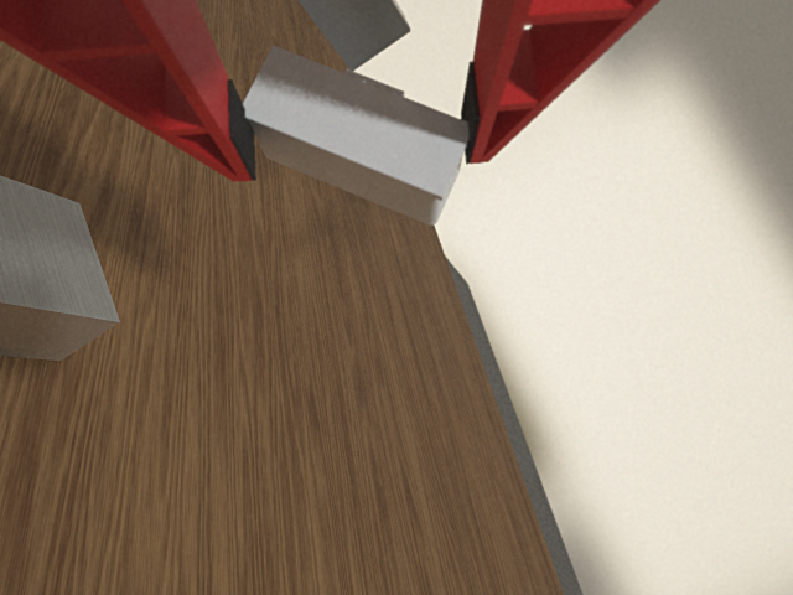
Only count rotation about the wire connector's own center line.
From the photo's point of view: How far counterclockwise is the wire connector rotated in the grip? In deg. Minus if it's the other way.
-28
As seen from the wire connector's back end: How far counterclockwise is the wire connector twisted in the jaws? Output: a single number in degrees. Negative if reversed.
-28
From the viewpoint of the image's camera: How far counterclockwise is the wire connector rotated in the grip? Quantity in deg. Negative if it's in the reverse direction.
-28
